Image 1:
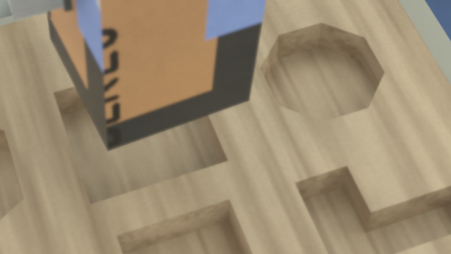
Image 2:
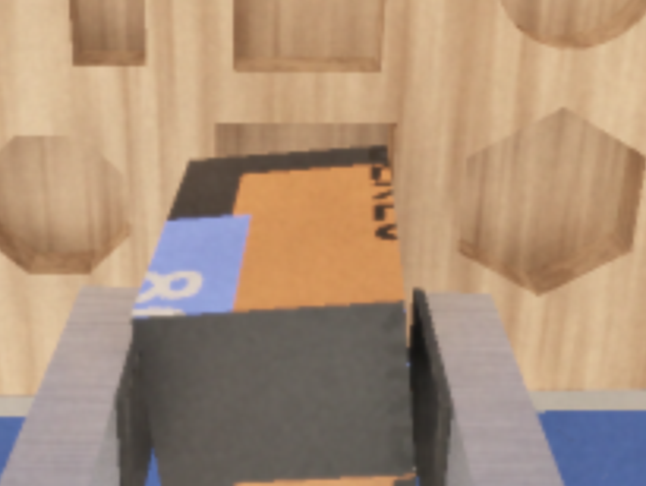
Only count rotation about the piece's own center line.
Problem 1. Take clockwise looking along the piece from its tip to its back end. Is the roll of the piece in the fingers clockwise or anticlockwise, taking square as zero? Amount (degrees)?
clockwise, 7 deg

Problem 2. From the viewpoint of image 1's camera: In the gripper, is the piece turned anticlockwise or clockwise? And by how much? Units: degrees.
anticlockwise, 7 deg

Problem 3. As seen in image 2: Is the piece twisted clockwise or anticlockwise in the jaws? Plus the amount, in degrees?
anticlockwise, 7 deg

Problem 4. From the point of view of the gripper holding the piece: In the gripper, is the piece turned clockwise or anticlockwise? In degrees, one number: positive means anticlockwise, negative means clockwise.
7
